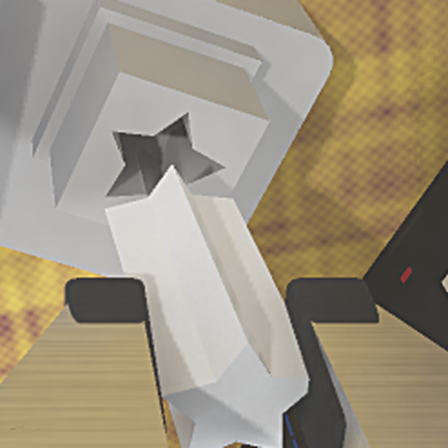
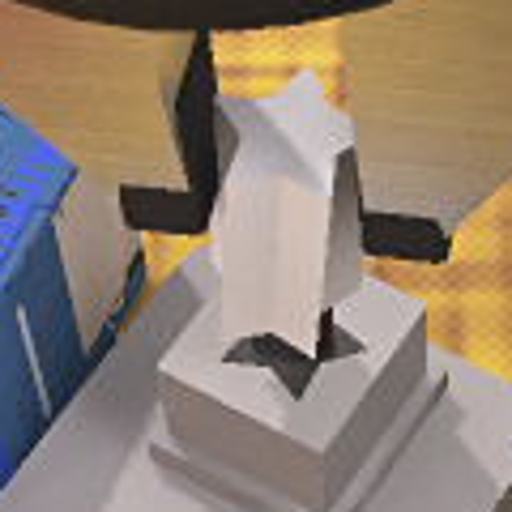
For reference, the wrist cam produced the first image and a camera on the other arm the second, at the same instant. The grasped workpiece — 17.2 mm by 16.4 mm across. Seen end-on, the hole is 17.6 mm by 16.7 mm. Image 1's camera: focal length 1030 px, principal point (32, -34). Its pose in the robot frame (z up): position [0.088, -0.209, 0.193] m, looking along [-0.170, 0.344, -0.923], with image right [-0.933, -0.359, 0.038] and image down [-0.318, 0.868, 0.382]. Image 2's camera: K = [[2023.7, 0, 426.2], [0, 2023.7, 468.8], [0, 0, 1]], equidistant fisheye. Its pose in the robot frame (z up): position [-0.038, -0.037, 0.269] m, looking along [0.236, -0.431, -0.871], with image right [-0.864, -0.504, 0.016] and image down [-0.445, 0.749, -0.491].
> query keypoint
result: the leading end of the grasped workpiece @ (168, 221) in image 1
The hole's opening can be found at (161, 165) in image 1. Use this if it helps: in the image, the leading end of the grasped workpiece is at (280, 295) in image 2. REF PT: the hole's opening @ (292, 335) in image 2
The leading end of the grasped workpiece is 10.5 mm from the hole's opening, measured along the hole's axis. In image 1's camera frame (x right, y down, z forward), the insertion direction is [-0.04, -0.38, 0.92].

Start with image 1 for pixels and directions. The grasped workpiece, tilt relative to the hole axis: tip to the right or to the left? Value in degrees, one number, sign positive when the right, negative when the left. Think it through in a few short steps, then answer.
Tip at (168, 221)
30 mm back along its center line: (238, 402)
If it were straight, that would be at (213, 395)
The difference has a component of 21.9 px to the right
At about 9.54 px/mm, that's 21.9 / 9.54 = 2.3 mm
Its rear end leans asin(2.3 / 30) = 4° that way, so its tip points to the left
Final answer: -4
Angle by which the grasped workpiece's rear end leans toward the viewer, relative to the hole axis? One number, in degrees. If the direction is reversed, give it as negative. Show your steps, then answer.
Tip at (168, 221)
30 mm back along its center line: (238, 402)
If it were straight, that would be at (213, 395)
The difference has a component of 12.9 px away from the viewer
At about 7.17 px/mm, that's 12.9 / 7.17 = 1.8 mm
Its rear end leans asin(1.8 / 30) = 3° that way, so its tip points toward the viewer
Final answer: -3
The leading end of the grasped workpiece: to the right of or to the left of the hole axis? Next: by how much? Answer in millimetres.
left, 1.0 mm
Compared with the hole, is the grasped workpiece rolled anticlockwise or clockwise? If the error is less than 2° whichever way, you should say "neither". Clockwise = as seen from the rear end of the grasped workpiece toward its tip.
anticlockwise
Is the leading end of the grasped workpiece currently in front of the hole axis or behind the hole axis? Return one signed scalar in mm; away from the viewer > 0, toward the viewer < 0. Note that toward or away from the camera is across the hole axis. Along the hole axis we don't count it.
+1.4
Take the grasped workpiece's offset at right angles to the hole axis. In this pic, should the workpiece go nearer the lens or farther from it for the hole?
Nearer
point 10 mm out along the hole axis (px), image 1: (172, 208)
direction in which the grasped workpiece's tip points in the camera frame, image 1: [-0.13, -0.41, 0.90]
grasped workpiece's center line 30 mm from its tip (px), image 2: (291, 138)
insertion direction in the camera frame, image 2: [-0.02, 0.49, 0.87]
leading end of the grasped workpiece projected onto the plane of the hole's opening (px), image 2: (284, 346)
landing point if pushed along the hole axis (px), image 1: (156, 175)
